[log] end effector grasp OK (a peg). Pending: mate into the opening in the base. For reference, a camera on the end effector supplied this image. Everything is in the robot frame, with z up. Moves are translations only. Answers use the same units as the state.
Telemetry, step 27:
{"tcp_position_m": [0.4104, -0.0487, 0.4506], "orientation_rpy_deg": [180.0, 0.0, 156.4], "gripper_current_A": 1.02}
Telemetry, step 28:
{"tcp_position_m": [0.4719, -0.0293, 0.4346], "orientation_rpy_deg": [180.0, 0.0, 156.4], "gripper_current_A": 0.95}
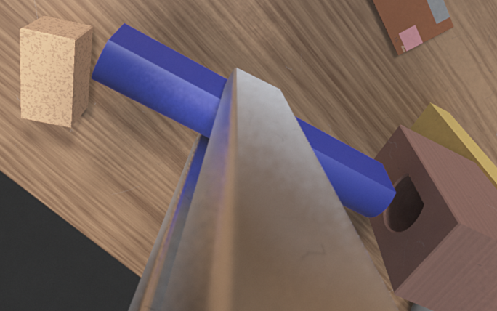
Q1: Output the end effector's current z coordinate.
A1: 0.4346 m
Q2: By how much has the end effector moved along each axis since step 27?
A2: [0.0615, 0.0194, -0.0160]
